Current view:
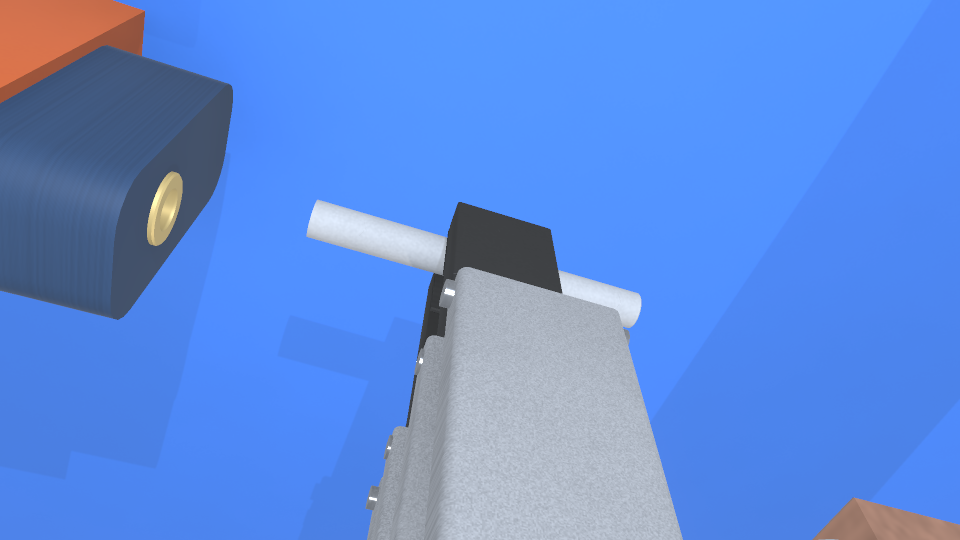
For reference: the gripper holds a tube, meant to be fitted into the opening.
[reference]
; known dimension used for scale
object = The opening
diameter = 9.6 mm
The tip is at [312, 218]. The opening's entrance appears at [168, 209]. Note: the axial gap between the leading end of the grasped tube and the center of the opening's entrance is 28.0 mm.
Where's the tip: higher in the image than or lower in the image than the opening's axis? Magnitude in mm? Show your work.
Tip at [312, 218], opening at [168, 209]
Gap along the axis ≈ 28.0 mm
Pushed straight in, it lands at [192, 183]
Its miss has a component of 31.8 px toward the top of the picture
Scale that way ≈ 4.51 px/mm
Offset = 31.8 / 4.51 = 7.1 mm
So: Higher, 7.1 mm
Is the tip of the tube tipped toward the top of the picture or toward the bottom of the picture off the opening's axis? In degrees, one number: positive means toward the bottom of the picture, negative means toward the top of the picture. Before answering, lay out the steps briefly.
Tip at [312, 218]
50 mm back along its center line: [509, 275]
If it were straight, that would be at [508, 274]
The difference has a component of 0.1 px toward the top of the picture
At about 3.98 px/mm, that's 0.1 / 3.98 = 0.0 mm
Its rear end leans asin(0.0 / 50) = 0° that way
So: 0
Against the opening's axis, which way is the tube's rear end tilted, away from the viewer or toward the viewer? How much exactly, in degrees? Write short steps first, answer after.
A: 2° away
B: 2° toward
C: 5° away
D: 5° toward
If it were straight, the tube would be seen about 86° from end-on
It's seen about 84° from end-on
Its rear end leans 86 - 84 = 2° toward the viewer, so its tip points away from the viewer
So: B
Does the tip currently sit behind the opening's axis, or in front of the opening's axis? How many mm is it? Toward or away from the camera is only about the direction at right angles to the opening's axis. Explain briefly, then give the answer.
Tip at [312, 218], opening at [168, 209]
Gap along the axis ≈ 28.0 mm
Pushed straight in, it lands at [192, 183]
Its miss has a component of 15.3 px away from the viewer
Scale that way ≈ 1.2 px/mm
Offset = 15.3 / 1.2 = 12.8 mm
So: Behind, 12.8 mm
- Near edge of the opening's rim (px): [162, 208]
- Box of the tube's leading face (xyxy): [306, 199, 318, 236]
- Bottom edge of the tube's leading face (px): [306, 236]
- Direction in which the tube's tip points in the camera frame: [-0.95, -0.27, -0.14]
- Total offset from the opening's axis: 14.6 mm
